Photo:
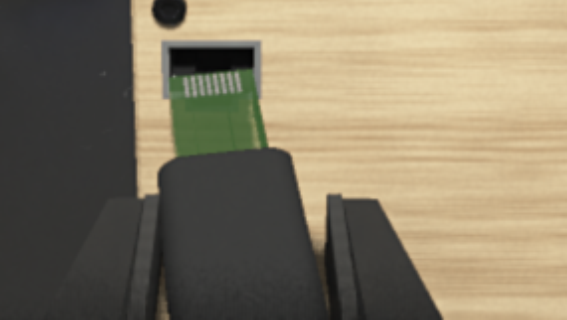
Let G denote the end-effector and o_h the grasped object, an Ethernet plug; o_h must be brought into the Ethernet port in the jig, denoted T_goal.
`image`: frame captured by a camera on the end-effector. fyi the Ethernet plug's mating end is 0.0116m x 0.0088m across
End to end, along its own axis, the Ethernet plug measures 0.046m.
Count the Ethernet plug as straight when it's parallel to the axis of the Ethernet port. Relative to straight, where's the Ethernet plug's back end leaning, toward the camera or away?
It's leaning away from the camera.
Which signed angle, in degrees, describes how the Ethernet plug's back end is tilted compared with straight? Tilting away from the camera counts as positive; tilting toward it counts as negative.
+18°
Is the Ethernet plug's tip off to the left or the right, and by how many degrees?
The left, 10°
